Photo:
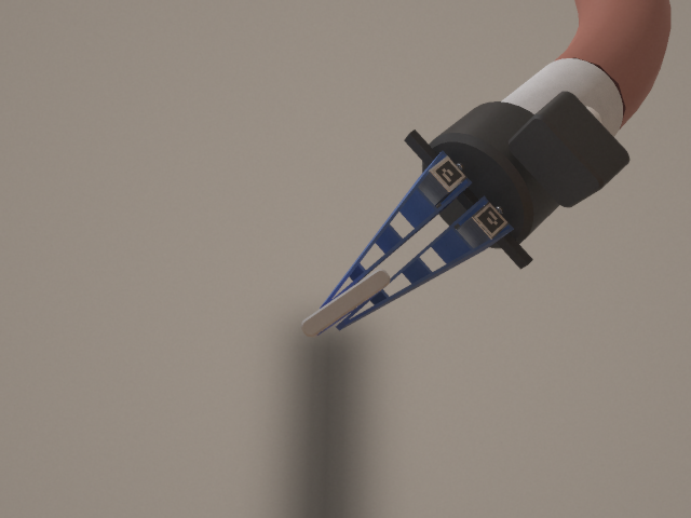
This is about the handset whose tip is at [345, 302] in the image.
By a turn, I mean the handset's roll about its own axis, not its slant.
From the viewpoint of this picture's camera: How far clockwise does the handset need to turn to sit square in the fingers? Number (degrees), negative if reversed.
-7

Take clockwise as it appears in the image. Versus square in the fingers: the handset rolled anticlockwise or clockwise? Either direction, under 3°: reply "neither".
Clockwise

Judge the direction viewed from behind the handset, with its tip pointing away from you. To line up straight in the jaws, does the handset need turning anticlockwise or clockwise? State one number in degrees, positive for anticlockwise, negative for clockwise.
-7
